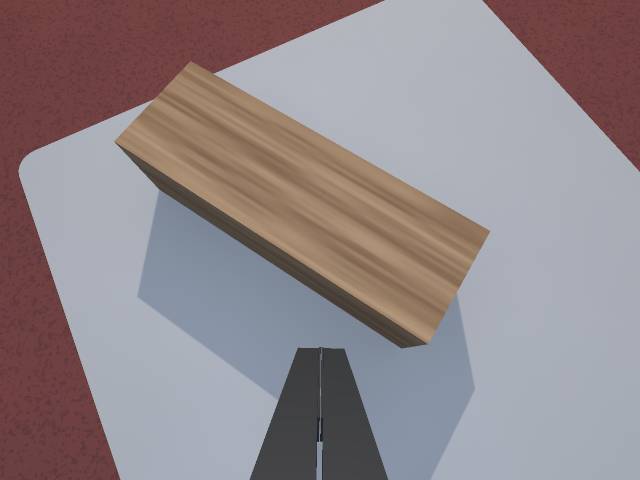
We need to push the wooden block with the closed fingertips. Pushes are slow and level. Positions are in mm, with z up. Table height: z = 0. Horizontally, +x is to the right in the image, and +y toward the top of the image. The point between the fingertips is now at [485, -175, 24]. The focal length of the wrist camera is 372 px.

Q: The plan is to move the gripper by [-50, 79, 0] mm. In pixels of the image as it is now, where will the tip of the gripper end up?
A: [200, 155]

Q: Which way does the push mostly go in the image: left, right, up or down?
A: up

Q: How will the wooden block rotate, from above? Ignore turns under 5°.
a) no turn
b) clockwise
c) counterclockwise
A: b
